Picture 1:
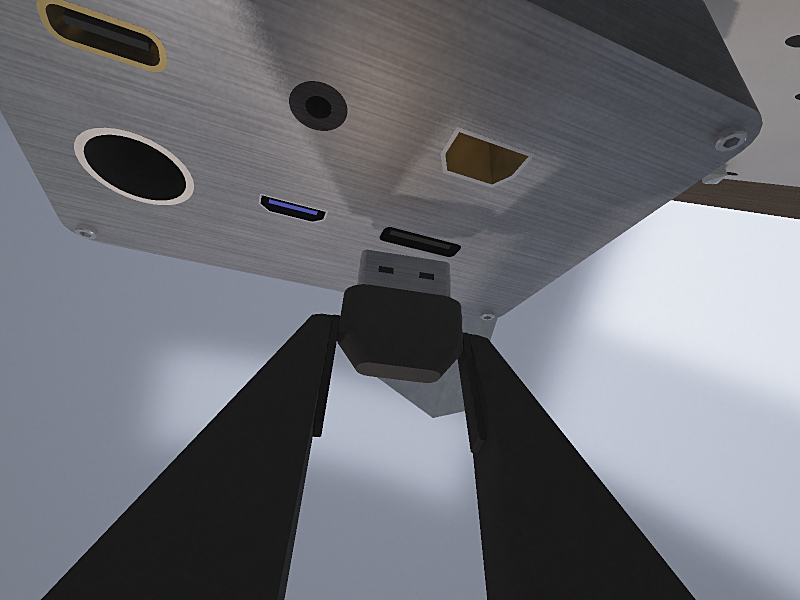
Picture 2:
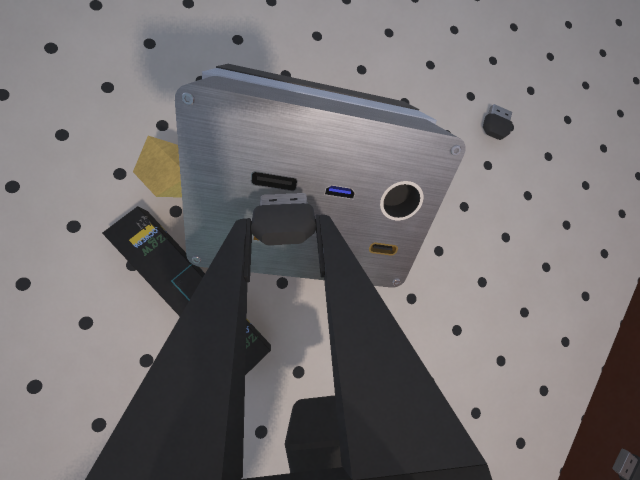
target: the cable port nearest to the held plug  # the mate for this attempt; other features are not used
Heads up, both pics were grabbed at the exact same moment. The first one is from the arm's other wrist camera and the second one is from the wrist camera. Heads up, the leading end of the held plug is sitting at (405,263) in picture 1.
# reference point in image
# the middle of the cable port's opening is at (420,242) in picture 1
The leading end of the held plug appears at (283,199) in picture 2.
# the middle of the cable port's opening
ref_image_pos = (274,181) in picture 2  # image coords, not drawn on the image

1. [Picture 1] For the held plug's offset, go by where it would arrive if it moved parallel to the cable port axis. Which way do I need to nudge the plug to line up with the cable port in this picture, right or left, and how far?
Right, 3.7 mm

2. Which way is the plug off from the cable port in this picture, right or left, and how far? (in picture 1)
Left, 3.7 mm

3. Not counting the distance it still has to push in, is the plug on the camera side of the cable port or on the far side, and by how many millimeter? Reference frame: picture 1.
On the camera side, 5.6 mm.

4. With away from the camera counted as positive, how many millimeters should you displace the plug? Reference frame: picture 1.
5.6 mm

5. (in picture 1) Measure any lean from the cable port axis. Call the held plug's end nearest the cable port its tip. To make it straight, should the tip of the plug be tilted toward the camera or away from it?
The tip should be tilted 7° toward the camera.

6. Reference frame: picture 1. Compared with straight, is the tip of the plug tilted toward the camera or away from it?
The tip is tilted 7° away from the camera.

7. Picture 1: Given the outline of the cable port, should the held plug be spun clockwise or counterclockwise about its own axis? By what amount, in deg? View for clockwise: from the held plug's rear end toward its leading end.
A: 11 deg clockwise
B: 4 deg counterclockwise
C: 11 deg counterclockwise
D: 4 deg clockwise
A

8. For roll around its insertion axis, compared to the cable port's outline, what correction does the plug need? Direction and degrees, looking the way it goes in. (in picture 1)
Clockwise 11°
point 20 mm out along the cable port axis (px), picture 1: (419,312)
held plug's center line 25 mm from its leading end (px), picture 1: (399,359)
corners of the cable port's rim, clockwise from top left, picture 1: (385,225), (463,245), (452,257), (377,239)
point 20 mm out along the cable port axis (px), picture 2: (270,199)
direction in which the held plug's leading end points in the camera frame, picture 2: [-0.09, -0.65, 0.76]
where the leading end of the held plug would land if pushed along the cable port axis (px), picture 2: (284,190)
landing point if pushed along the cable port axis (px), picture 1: (406,229)

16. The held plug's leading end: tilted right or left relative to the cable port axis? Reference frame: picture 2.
left

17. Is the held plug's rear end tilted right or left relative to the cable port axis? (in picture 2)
right
